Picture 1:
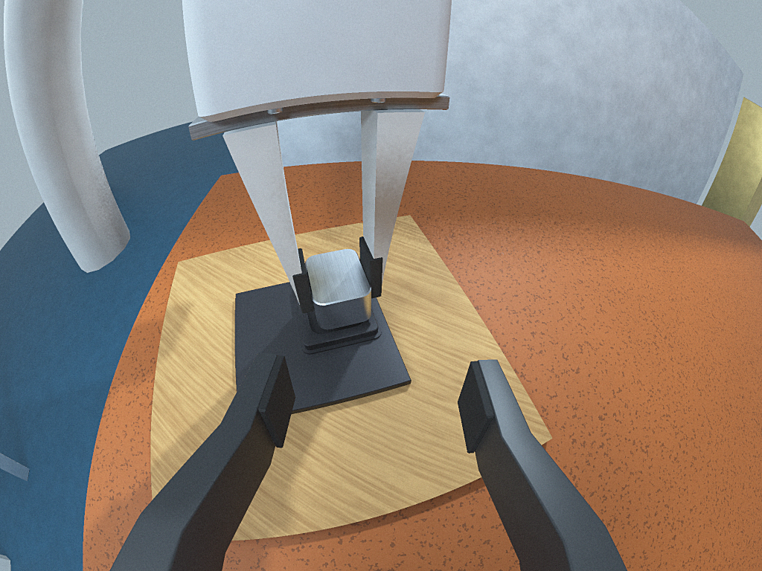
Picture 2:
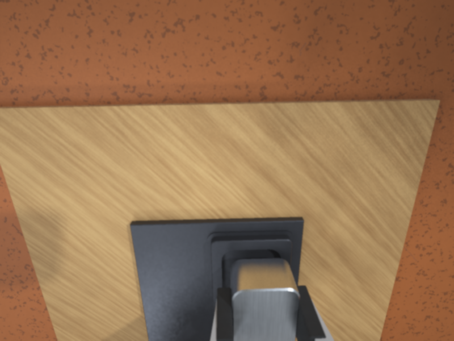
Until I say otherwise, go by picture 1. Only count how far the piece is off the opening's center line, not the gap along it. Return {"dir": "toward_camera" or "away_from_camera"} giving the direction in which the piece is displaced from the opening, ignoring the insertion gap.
{"dir": "toward_camera"}
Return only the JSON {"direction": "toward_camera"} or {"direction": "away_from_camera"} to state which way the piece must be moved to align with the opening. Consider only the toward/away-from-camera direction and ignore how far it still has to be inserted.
{"direction": "away_from_camera"}
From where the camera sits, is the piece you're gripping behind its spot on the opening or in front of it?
In front
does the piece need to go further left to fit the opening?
yes
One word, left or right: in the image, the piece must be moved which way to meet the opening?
left
